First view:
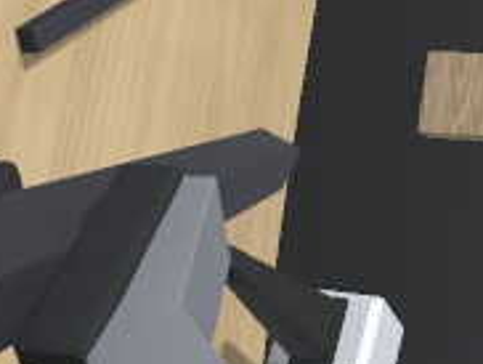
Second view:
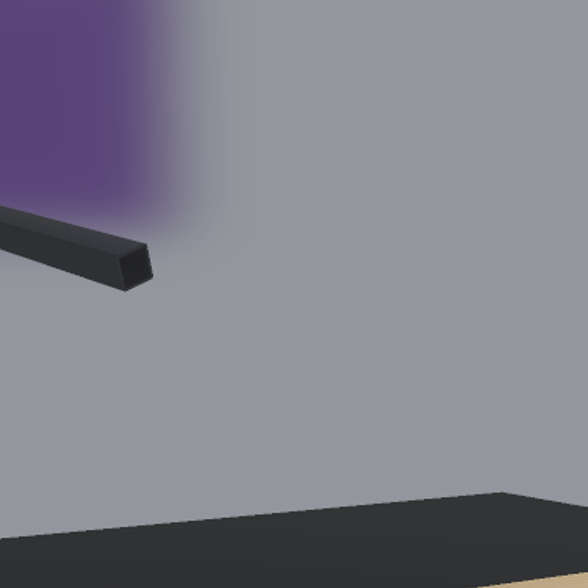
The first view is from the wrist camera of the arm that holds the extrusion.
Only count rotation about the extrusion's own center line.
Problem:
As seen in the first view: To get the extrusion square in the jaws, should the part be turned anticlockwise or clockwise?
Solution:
Anticlockwise
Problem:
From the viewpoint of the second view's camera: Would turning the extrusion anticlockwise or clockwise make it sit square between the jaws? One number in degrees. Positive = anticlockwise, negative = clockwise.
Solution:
-27
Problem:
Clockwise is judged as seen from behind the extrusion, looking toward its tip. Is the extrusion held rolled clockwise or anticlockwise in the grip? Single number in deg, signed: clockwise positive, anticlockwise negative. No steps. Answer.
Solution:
+27
